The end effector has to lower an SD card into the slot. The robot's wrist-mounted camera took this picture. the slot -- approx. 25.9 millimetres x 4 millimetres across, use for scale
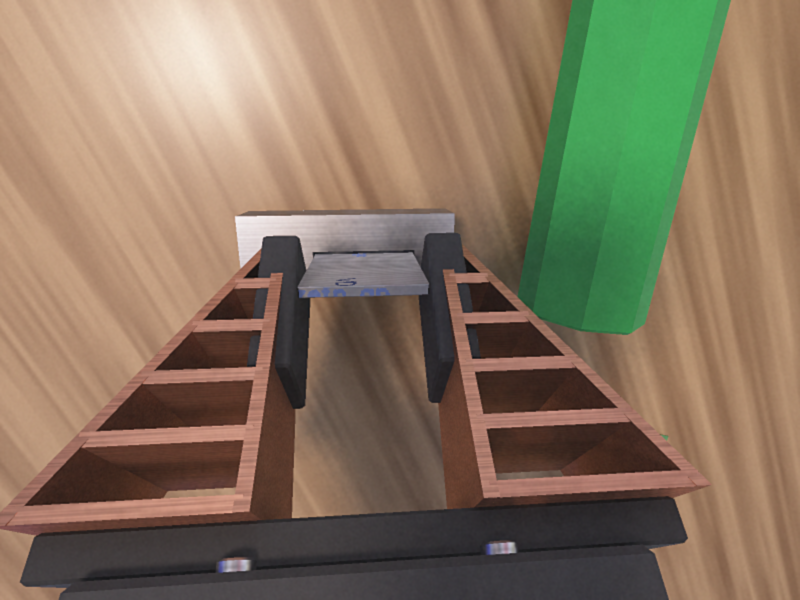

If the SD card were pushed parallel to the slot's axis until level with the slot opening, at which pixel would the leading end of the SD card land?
[364, 255]

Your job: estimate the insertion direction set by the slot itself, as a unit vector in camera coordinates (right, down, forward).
[-0.07, -0.28, 0.96]

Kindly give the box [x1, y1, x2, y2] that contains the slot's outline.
[312, 250, 414, 267]

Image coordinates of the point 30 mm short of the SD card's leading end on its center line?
[364, 288]

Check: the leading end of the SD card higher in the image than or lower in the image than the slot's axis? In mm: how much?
higher, 0.9 mm

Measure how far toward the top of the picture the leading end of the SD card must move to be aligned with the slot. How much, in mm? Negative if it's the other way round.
-0.9

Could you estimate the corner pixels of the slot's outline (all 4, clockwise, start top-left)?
[312, 252], [414, 250], [414, 265], [313, 267]

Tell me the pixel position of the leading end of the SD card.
[364, 257]

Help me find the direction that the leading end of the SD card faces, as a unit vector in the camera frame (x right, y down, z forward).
[-0.07, -0.28, 0.96]

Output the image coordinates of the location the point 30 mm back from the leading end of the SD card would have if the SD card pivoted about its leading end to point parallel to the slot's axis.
[364, 288]

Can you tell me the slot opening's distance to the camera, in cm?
12.1 cm

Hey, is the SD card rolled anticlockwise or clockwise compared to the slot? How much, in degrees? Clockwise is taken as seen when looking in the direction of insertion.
0 deg

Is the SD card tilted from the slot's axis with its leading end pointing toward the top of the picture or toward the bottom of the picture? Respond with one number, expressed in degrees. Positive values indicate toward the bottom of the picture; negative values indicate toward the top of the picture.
0

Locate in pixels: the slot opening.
[364, 258]
